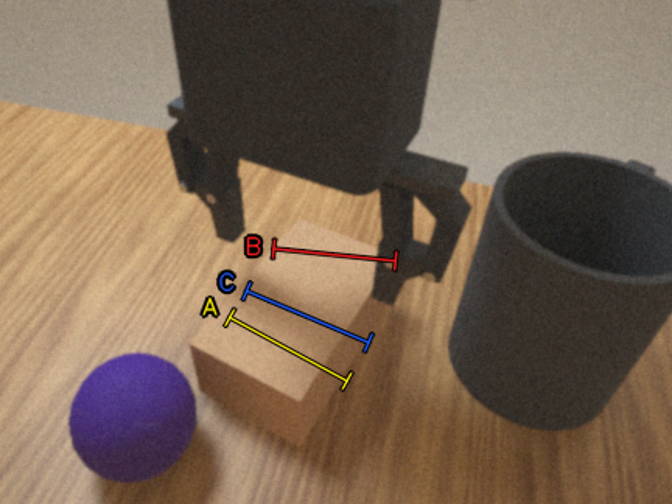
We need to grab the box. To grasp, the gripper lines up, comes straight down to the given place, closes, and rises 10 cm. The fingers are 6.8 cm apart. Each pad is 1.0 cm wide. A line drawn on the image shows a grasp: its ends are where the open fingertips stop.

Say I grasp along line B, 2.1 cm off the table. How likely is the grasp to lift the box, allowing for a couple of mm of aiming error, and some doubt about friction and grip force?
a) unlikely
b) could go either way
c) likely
a
